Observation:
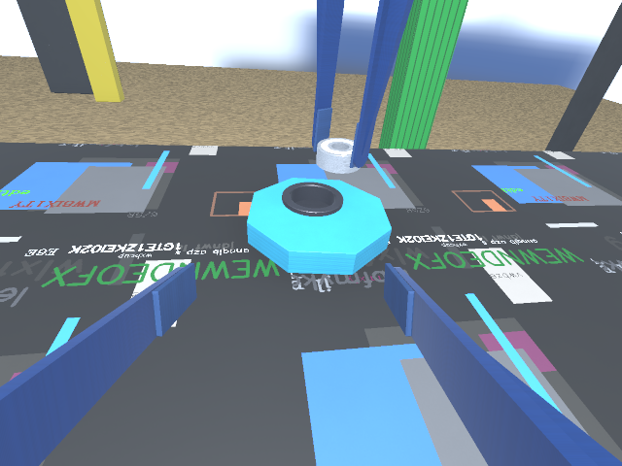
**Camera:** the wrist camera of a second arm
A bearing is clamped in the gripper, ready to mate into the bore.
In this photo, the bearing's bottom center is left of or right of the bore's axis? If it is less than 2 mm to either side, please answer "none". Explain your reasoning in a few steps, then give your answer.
Bottom at [338, 163], bore at [312, 195]
Gap along the axis ≈ 21.5 mm
Pushed straight in, it lands at [335, 188]
Its miss has a component of 21.4 px right
Scale that way ≈ 1.3 px/mm
Offset = 21.4 / 1.3 = 16.5 mm
So: Right
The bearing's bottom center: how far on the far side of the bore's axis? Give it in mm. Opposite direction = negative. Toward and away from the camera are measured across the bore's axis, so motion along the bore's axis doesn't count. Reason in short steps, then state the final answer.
Bottom at [338, 163], bore at [312, 195]
Gap along the axis ≈ 21.5 mm
Pushed straight in, it lands at [335, 188]
Its miss has a component of 9.7 px farther from the camera
Scale that way ≈ 0.62 px/mm
Offset = 9.7 / 0.62 = 15.6 mm
So: 15.6
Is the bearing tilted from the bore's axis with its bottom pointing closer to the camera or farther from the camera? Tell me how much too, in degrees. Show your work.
Bottom at [338, 163]
10 mm back along its center line: [339, 150]
If it were straight, that would be at [340, 150]
The difference has a component of 0.2 px closer to the camera
At about 0.5 px/mm, that's 0.2 / 0.5 = 0.4 mm
Its rear end leans asin(0.4 / 10) = 2° that way, so its bottom points farther from the camera
So: 2° farther
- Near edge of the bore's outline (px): [310, 207]
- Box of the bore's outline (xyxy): [290, 185, 335, 207]
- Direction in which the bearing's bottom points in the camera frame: [-0.05, 0.79, 0.61]
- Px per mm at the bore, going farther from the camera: 0.7
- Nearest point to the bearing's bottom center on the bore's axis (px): [315, 169]
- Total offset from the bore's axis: 22.8 mm
